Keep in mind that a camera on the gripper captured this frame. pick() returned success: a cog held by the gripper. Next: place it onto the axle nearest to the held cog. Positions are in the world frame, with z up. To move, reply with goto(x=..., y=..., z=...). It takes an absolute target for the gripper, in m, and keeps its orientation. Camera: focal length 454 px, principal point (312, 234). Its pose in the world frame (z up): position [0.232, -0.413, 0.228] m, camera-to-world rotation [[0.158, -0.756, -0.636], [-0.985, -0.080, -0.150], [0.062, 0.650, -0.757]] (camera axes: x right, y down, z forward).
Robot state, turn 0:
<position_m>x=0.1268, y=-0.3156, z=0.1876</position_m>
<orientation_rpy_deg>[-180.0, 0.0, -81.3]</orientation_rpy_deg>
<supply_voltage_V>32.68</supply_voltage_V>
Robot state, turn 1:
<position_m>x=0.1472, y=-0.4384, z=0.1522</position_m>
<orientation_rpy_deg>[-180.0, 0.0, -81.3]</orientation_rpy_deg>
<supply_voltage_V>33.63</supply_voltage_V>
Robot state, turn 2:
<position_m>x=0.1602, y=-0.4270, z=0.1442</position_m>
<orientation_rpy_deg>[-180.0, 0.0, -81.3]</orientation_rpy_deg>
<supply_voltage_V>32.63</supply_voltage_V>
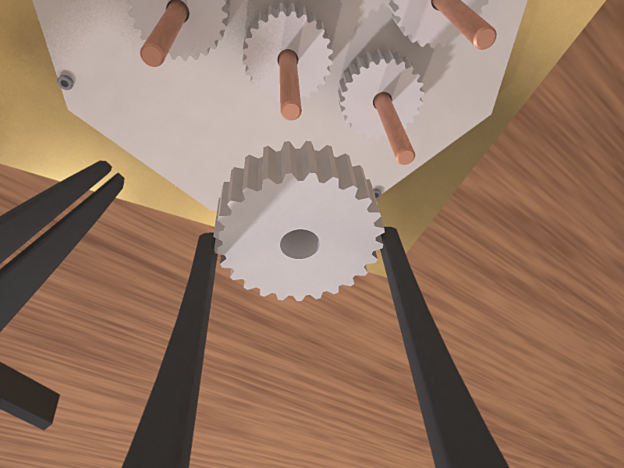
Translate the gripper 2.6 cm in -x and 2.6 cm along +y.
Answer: goto(x=0.1342, y=-0.4010, z=0.1442)
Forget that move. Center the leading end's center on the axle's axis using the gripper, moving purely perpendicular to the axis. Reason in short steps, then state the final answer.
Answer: Now at x=0.1602, y=-0.4270, z=0.1442
Move by x=-0.0008, y=-0.0001, z=0.0000
x: 0.1602 - 0.0008 = 0.1594
y: -0.4270 - 0.0001 = -0.4271
z: 0.1442 + 0.0000 = 0.1442
Answer: goto(x=0.1594, y=-0.4271, z=0.1442)
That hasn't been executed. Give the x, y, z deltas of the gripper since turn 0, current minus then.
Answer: x=0.0334, y=-0.1114, z=-0.0434
